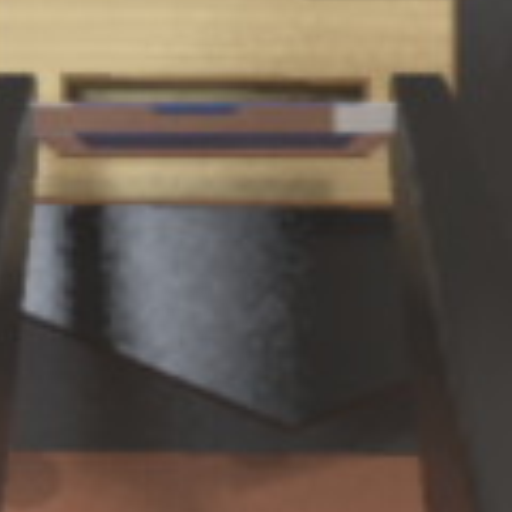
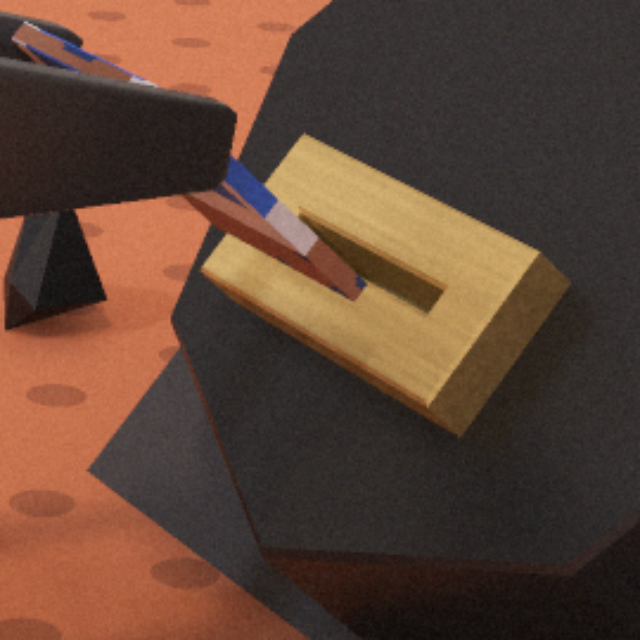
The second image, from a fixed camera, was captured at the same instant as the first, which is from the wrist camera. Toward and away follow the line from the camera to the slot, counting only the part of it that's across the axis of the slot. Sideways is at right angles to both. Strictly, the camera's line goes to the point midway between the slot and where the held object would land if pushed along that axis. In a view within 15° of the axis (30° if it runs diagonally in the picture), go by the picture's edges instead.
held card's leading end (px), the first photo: x=213, y=144
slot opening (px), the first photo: x=215, y=96
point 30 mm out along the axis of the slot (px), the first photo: x=215, y=65
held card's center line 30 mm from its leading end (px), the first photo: x=213, y=120
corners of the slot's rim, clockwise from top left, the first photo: x=65, y=78, x=365, y=82, x=365, y=115, x=64, y=111
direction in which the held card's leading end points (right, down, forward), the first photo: [0.00, 0.11, 0.99]
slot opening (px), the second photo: x=359, y=259
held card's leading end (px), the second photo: x=289, y=254
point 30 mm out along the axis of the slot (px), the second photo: x=173, y=81
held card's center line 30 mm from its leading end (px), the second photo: x=95, y=73
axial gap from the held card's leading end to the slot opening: 7.1 mm
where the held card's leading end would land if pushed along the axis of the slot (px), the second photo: x=332, y=294
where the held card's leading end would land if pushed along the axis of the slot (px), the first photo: x=213, y=149

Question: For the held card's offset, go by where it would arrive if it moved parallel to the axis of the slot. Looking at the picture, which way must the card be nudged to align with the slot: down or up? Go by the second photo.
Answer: Up

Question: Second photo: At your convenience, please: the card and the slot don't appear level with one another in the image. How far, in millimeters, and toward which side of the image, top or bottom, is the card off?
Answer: Toward the bottom, 4.2 mm

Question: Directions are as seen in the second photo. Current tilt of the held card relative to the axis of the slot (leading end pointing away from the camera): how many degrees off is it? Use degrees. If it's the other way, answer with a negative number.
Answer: 0

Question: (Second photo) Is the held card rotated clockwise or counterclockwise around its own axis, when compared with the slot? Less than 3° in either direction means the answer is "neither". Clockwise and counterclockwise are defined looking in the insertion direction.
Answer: neither
